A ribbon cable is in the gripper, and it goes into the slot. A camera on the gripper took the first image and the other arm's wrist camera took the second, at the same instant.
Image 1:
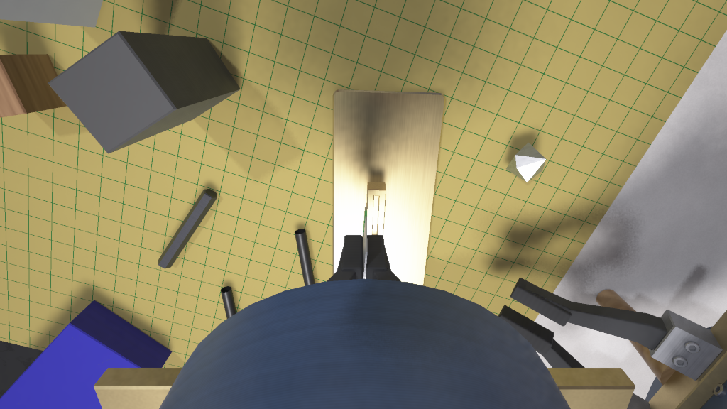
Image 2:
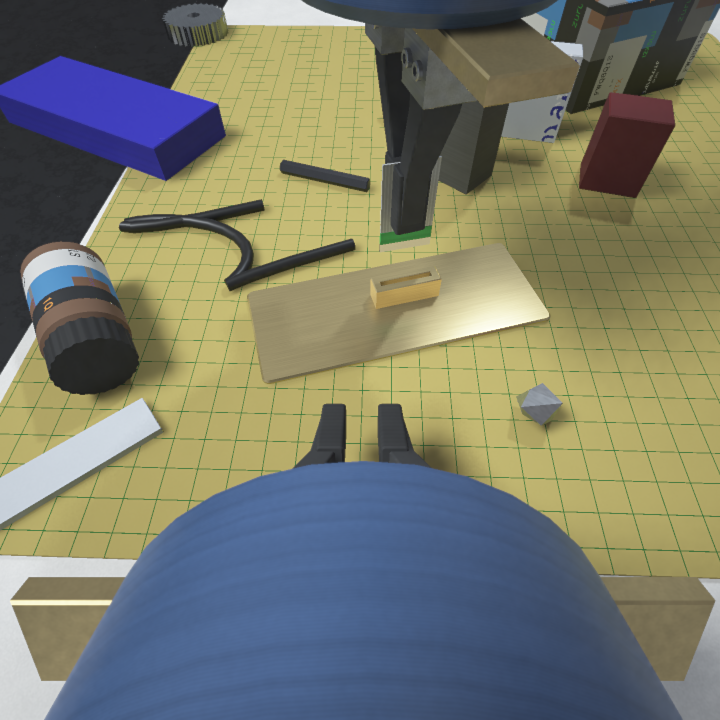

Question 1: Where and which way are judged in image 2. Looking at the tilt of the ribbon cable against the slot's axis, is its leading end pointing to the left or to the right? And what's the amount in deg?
0°

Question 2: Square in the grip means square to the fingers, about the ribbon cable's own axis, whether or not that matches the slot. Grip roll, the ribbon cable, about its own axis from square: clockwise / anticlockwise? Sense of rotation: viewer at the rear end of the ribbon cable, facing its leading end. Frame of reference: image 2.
clockwise

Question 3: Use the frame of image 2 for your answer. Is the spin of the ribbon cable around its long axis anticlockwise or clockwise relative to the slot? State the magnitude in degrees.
clockwise, 2°

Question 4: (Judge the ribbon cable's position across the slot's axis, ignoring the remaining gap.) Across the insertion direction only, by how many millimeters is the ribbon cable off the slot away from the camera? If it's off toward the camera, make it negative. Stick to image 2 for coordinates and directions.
+5.4 mm

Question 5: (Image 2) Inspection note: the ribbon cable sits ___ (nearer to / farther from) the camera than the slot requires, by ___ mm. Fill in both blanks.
Farther from, 5.4 mm

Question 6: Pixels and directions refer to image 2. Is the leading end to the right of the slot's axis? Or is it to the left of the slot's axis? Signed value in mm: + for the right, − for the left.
-2.0

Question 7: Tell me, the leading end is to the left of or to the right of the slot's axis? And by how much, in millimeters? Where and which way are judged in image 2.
left, 2.0 mm
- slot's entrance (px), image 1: (375, 217)
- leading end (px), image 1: (364, 228)
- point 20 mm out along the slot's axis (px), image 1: (376, 236)
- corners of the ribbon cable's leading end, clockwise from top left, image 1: (364, 207), (367, 207), (363, 249), (361, 249)
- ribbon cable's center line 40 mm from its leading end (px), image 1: (364, 277)
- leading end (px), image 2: (404, 247)
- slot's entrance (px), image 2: (406, 278)
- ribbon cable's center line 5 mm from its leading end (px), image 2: (405, 238)
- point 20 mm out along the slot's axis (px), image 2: (409, 243)
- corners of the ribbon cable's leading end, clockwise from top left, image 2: (379, 250), (428, 242), (429, 244), (379, 252)
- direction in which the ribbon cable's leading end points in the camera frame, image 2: [0.00, 0.58, 0.82]
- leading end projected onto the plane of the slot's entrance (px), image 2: (402, 269)
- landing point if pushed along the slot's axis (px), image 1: (364, 217)

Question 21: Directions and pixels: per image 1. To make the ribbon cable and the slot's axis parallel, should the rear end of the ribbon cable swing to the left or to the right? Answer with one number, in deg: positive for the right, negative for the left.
0
